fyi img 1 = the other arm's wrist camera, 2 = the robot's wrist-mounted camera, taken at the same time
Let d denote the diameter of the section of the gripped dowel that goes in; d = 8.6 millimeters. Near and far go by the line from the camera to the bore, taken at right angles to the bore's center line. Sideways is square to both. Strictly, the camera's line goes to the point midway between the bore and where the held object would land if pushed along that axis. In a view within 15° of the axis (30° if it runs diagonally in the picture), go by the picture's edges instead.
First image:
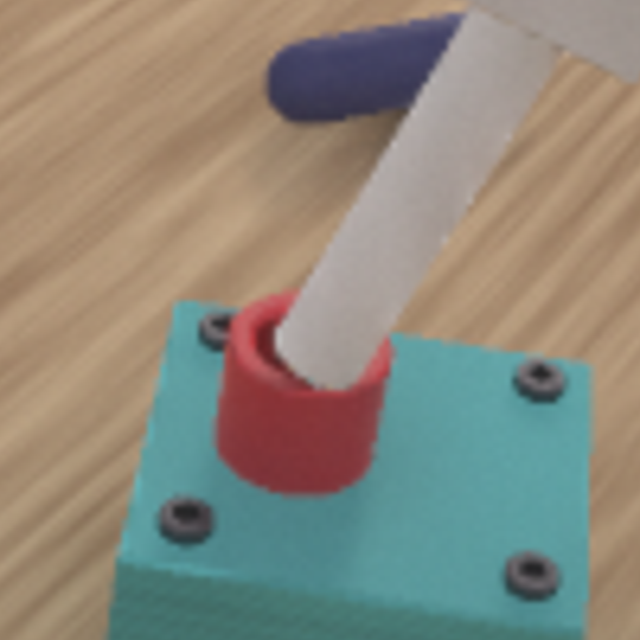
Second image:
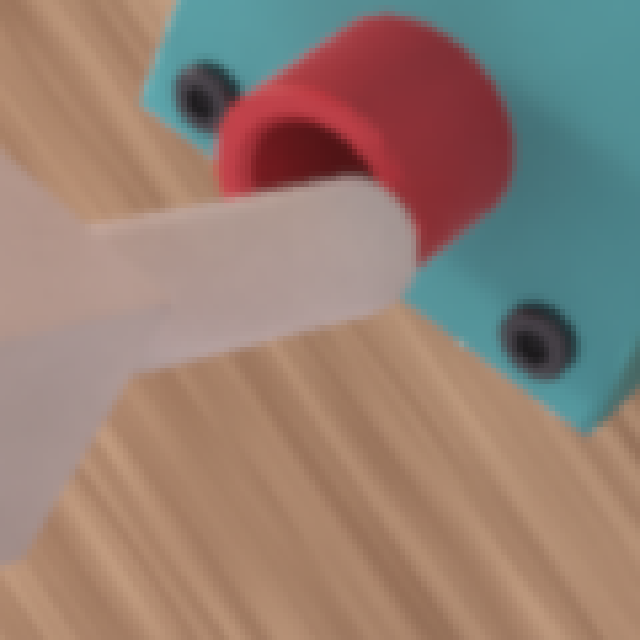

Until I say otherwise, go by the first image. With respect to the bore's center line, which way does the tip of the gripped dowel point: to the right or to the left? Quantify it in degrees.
19.7 degrees left
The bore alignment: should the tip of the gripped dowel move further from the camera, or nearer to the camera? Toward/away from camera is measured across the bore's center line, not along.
further
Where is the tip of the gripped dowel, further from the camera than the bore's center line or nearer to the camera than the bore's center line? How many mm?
4.8 mm nearer
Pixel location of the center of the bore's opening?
[311, 340]
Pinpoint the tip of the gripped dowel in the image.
[313, 361]
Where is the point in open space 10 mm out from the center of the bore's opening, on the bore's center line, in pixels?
[325, 253]
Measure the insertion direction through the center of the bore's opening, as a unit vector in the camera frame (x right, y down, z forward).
[0.02, 0.81, 0.58]
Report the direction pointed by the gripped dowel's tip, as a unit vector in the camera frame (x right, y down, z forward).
[-0.33, 0.76, 0.56]
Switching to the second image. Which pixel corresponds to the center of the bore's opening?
[310, 197]
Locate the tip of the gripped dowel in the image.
[360, 245]
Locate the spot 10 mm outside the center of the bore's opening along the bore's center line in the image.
[221, 263]
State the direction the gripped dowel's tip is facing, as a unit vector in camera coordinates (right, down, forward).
[0.62, 0.01, 0.79]
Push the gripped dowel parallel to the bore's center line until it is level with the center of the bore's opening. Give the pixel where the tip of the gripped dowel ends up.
[372, 235]
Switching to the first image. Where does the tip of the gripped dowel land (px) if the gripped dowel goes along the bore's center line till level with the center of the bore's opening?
[311, 373]
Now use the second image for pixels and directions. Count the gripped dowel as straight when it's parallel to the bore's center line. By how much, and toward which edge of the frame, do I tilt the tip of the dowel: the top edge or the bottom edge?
12.2° toward the top edge
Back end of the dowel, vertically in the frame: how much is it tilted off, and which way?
12.2°, up
